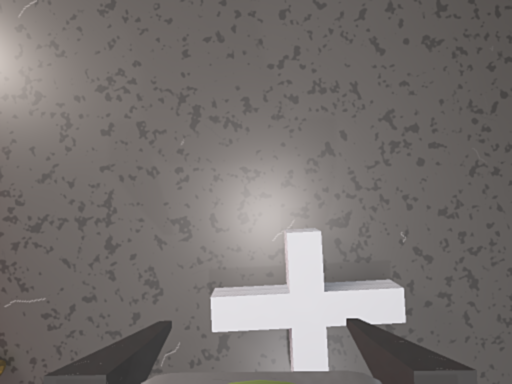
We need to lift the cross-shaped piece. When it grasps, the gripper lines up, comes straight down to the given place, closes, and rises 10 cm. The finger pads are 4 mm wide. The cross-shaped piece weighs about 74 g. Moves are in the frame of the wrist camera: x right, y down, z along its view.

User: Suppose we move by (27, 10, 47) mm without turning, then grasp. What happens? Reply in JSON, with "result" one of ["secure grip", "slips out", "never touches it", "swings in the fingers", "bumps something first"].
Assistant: {"result": "bumps something first"}

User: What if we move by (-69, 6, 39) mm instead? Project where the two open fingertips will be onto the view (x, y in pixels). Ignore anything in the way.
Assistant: (76, 308) and (216, 306)

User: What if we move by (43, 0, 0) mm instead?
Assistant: (258, 324) and (432, 321)
